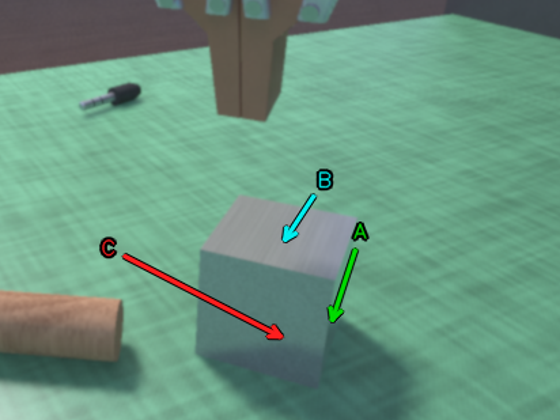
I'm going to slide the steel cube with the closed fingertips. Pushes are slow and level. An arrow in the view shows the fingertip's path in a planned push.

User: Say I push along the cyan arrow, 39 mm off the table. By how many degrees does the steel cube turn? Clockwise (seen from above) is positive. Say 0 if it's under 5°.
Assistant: 0
